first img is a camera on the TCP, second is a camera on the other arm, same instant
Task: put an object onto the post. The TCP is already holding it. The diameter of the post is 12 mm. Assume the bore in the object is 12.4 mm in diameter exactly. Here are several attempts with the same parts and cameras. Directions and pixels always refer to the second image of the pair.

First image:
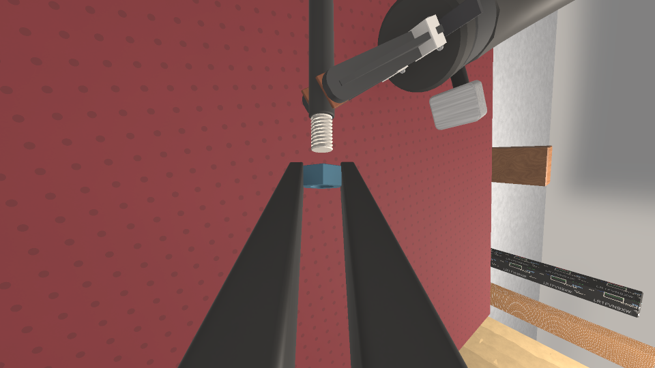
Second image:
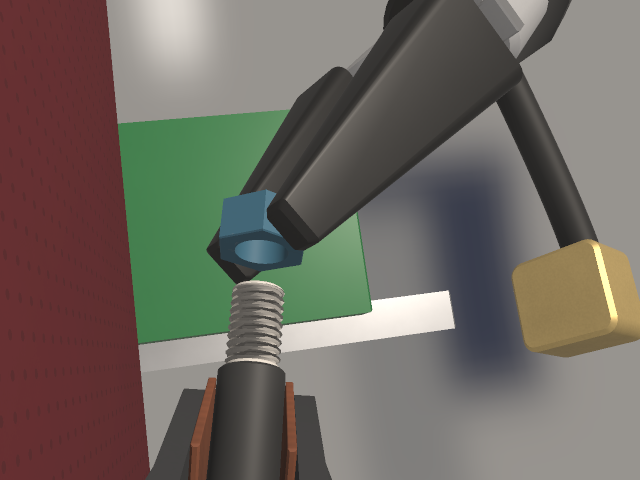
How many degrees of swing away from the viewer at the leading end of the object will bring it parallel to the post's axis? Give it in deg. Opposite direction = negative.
0
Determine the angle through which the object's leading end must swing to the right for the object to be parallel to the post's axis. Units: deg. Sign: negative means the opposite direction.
0
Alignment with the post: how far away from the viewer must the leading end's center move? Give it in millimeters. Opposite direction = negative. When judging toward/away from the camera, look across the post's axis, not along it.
0.0

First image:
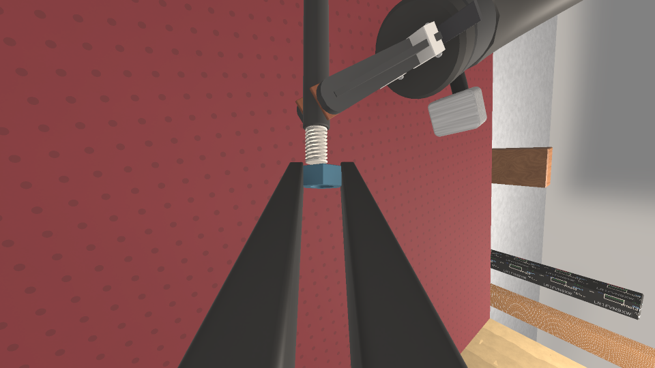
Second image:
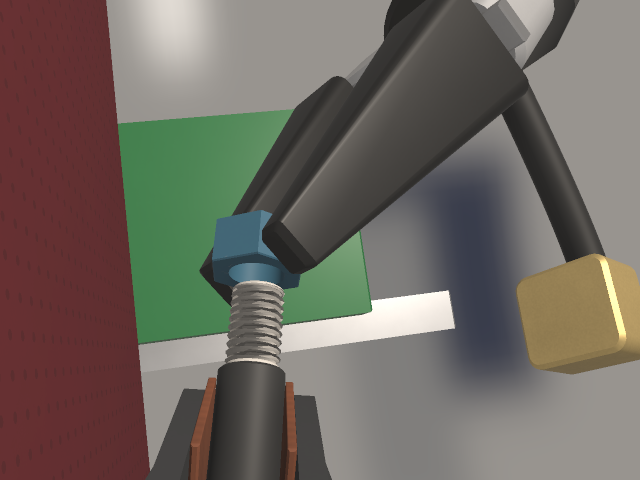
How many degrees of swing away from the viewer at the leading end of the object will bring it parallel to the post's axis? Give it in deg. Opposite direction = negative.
0
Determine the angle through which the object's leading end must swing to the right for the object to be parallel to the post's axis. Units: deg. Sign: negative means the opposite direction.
0
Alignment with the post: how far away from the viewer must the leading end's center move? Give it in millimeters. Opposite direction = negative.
3.8

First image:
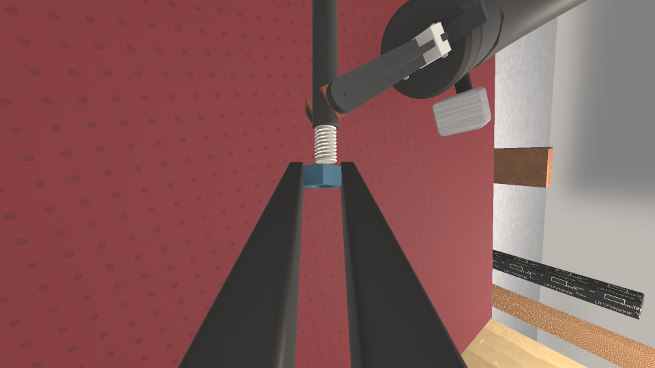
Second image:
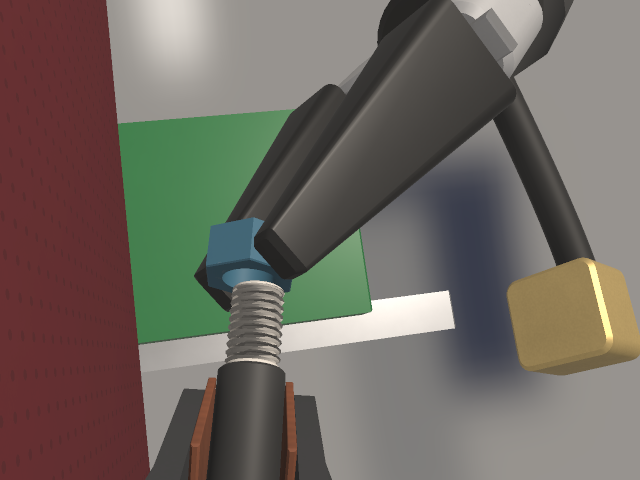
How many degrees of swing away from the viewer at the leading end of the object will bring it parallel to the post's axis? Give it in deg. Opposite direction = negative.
0
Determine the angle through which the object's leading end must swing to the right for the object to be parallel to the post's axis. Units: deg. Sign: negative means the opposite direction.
0
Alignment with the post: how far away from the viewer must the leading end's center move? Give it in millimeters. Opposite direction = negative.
-1.1

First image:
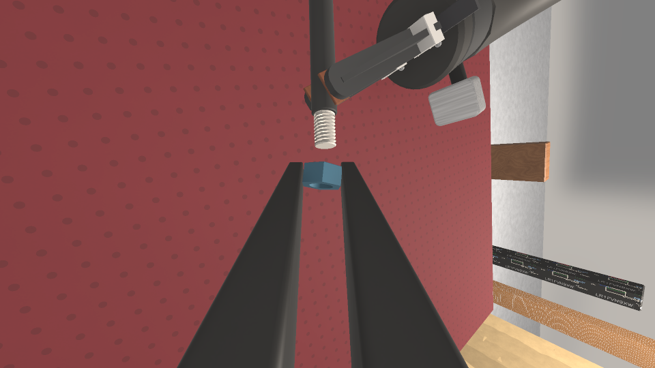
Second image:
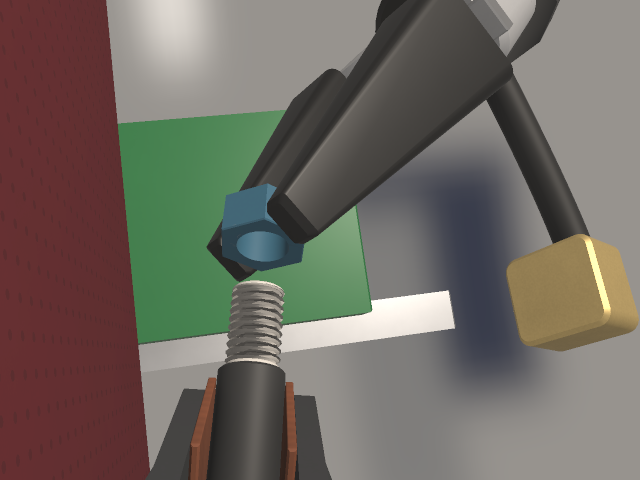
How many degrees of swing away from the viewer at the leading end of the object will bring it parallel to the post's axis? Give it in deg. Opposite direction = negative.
8
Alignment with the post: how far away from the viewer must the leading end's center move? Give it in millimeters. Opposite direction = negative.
-2.0

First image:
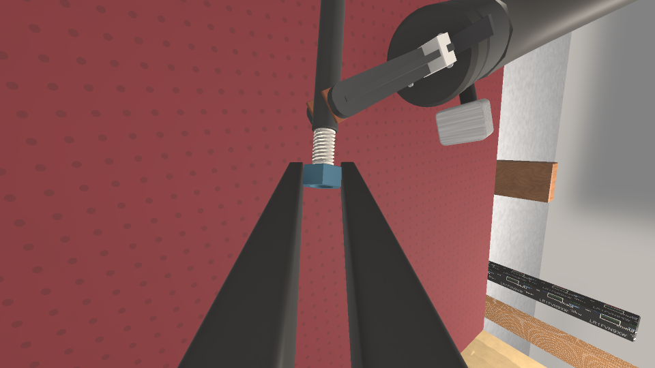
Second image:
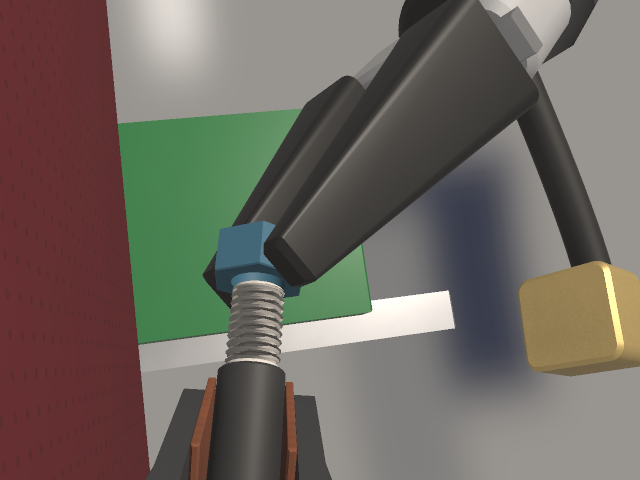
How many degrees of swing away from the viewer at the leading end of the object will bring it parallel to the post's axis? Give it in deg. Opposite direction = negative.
0
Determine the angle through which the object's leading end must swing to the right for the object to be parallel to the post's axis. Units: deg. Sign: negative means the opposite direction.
0
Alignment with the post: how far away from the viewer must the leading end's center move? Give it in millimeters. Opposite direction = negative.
0.1

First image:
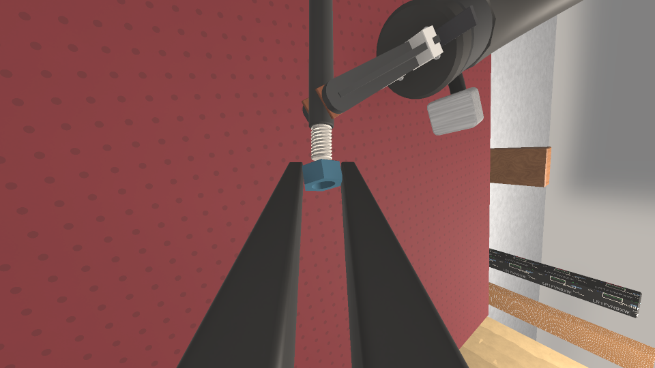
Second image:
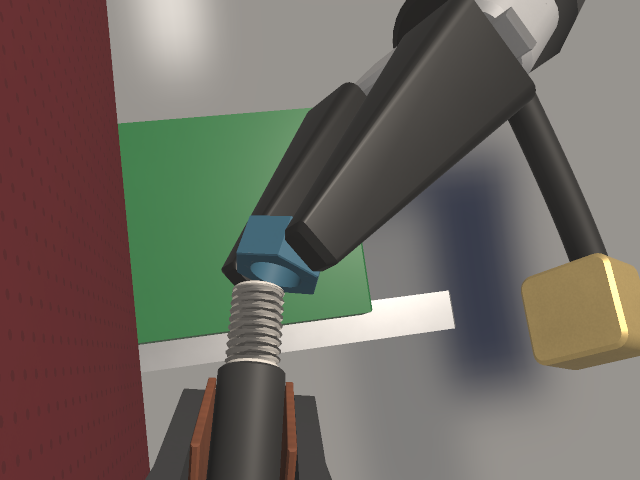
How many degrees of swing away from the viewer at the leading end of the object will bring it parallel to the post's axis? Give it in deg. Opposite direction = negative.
-2
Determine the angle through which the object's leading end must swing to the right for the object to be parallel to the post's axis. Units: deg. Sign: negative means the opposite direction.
13
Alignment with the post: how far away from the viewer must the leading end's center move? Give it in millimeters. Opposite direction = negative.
-3.0
